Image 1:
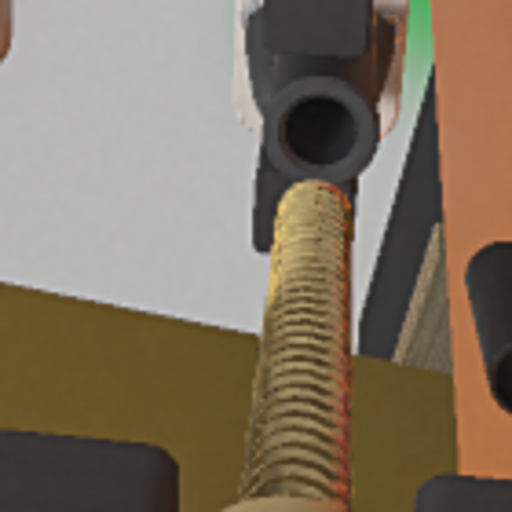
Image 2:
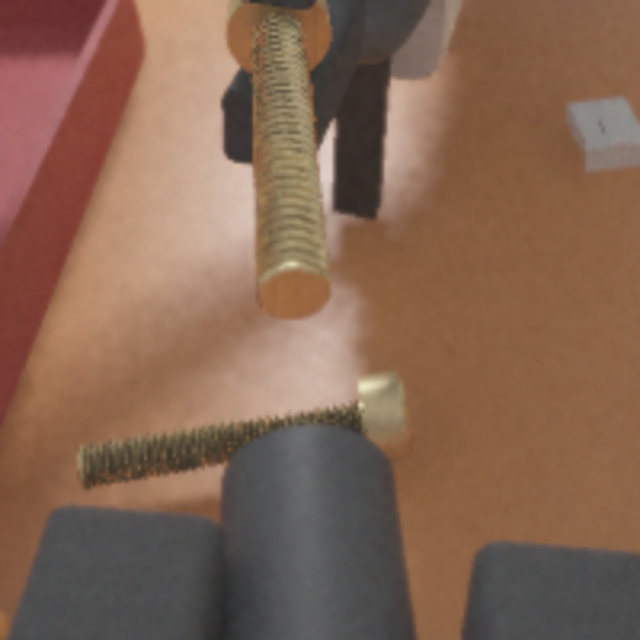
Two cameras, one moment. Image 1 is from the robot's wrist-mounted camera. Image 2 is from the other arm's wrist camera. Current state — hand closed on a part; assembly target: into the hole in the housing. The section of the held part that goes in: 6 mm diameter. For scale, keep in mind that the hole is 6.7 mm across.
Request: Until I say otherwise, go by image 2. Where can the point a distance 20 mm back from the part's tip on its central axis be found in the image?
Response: (284, 139)
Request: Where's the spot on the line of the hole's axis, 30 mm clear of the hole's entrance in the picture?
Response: (288, 178)
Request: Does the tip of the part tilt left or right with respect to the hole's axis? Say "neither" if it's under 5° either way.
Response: neither
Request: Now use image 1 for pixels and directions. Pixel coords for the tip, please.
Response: (315, 213)
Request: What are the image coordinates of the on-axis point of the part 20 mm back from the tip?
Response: (304, 364)
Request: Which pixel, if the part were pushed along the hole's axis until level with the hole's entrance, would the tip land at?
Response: (320, 132)
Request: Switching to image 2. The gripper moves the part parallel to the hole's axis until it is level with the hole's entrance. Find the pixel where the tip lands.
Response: (304, 478)
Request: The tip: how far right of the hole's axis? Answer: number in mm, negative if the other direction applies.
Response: -0.2
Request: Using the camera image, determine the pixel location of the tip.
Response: (293, 295)
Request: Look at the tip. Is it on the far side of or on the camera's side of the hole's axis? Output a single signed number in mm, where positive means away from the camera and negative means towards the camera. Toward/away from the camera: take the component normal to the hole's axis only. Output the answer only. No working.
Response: 0.0
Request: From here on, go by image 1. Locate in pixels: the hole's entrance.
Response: (320, 134)
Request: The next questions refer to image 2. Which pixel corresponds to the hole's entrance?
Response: (307, 477)
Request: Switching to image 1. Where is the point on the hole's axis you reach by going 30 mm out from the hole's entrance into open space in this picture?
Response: (308, 314)
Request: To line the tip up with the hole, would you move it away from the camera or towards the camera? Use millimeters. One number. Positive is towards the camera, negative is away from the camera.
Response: -0.2
